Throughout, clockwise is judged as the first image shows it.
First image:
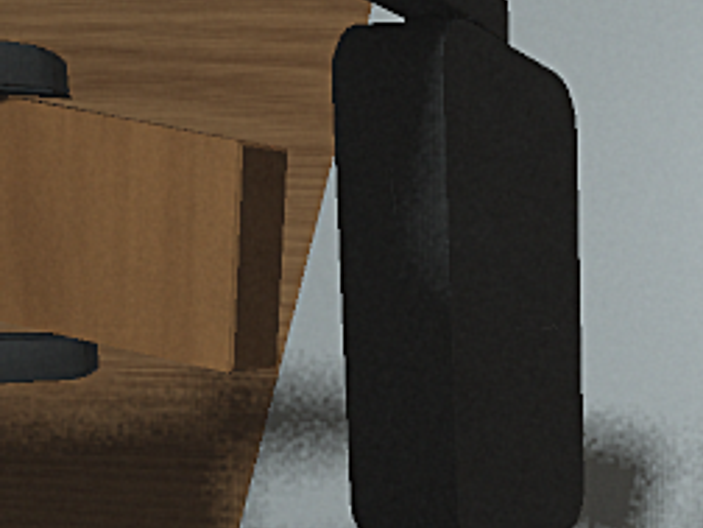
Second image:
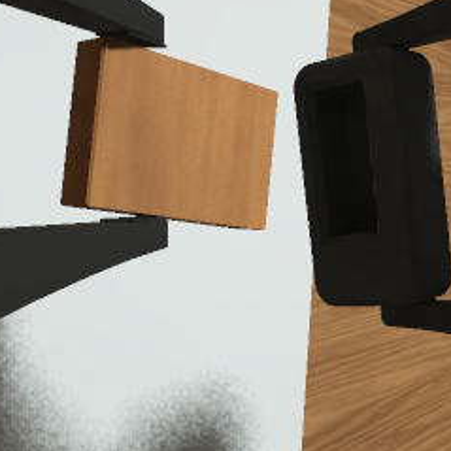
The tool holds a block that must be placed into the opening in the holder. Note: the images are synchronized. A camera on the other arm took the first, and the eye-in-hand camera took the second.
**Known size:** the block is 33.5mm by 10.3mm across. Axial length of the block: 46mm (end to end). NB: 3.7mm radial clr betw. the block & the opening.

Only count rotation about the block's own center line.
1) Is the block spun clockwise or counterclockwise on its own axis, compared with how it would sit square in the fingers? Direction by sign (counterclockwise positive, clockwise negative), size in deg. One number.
0
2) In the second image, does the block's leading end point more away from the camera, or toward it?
away
